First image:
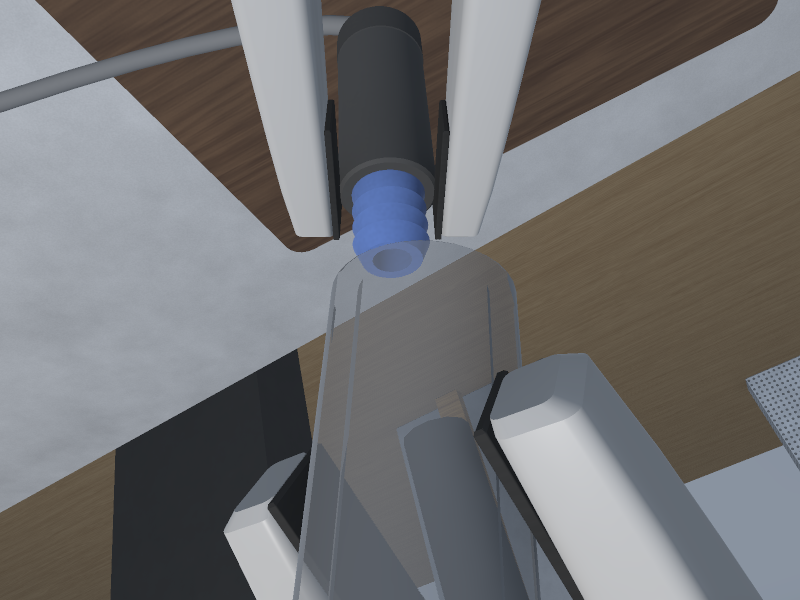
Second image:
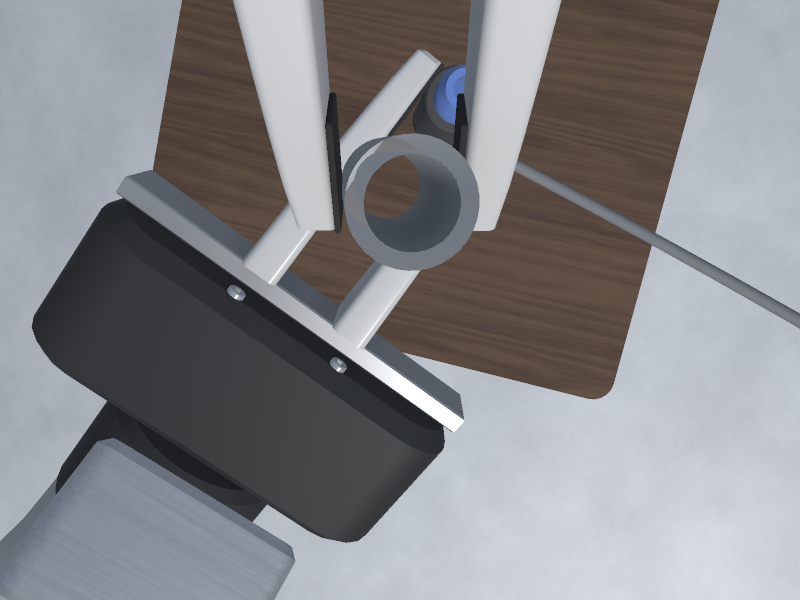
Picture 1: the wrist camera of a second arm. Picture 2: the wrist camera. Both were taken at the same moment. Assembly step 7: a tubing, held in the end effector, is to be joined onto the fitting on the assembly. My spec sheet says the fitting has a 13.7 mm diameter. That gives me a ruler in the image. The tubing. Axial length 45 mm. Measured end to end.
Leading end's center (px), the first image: (423, 298)
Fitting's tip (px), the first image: (392, 260)
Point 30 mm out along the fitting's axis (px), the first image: (402, 423)
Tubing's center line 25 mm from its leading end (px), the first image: (417, 539)
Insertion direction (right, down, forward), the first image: [-0.05, -0.84, 0.54]
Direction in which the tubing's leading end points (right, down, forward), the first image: [0.04, -0.82, 0.57]
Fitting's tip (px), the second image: (466, 89)
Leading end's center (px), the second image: (387, 184)
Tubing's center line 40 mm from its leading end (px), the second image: (408, 200)
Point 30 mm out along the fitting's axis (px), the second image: (489, 63)
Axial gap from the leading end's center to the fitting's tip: 0.0288 m
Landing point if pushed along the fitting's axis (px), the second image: (383, 188)
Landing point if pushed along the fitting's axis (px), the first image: (406, 114)
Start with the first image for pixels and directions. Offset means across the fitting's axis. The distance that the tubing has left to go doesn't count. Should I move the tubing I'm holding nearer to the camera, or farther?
I should move it farther.
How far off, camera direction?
32.2 mm too close to the camera.
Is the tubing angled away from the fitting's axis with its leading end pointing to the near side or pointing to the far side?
Far side
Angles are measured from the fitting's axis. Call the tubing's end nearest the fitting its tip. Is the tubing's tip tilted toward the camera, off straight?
No.
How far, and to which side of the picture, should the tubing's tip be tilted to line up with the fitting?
5° to the left
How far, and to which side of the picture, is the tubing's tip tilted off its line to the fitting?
5° to the right
